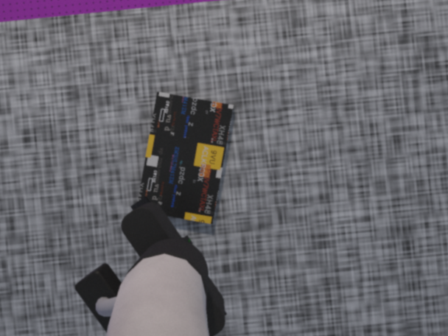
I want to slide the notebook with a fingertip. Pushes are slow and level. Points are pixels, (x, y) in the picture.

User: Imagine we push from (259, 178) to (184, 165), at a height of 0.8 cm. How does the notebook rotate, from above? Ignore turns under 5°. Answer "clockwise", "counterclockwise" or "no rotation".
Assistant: clockwise
